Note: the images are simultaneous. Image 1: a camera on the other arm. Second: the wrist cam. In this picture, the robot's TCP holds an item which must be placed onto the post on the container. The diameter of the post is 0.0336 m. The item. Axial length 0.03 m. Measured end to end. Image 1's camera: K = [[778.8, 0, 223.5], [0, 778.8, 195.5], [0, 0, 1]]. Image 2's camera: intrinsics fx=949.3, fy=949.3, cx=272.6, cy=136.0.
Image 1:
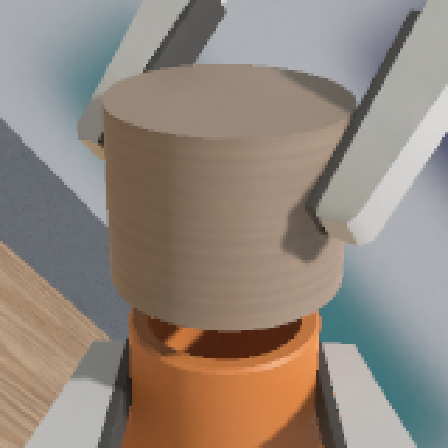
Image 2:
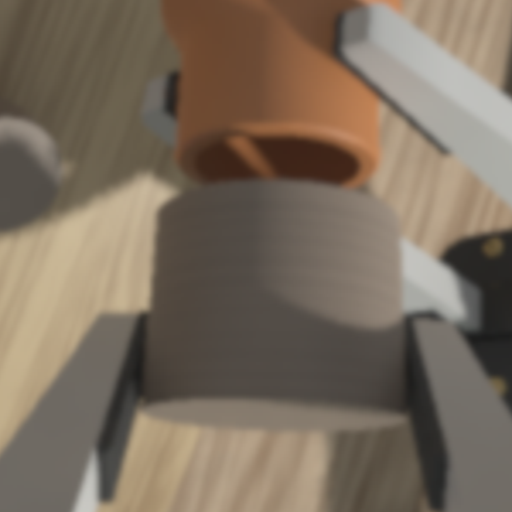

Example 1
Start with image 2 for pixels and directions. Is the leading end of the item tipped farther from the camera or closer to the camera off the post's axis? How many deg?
0°
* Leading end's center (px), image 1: (226, 267)
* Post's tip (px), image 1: (224, 312)
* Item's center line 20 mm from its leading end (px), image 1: (228, 158)
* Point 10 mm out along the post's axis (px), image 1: (225, 262)
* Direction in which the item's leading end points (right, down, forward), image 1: [-0.01, 0.91, 0.41]
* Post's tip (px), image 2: (276, 167)
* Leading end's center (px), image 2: (278, 221)
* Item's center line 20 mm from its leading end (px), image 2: (274, 347)
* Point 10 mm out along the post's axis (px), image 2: (275, 225)
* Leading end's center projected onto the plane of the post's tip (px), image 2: (279, 167)
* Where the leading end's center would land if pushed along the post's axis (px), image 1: (225, 313)
